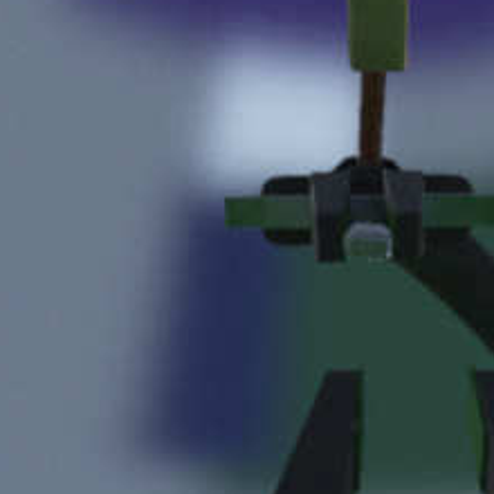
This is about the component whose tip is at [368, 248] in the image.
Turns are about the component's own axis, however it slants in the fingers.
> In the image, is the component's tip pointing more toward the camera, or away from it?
Toward
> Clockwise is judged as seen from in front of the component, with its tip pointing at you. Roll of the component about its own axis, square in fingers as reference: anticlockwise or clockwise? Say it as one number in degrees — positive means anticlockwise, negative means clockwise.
-6.0
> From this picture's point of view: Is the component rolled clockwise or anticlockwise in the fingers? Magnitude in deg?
Clockwise, 6.0 deg
